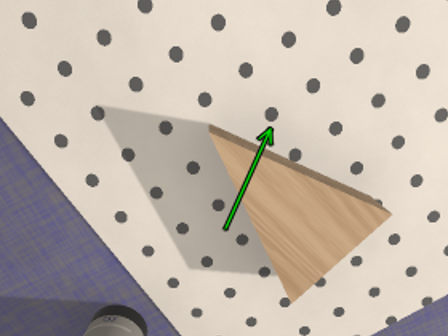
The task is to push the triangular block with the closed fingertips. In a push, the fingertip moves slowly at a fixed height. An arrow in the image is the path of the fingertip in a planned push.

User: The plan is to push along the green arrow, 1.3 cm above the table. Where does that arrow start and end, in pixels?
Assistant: From (225, 228) to (270, 129)

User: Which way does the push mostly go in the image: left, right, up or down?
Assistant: up

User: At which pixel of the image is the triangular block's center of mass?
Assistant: (294, 211)

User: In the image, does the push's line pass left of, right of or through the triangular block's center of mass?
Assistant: Left of it

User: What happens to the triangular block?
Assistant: It slides, and turns clockwise by about 40° (seen from above).
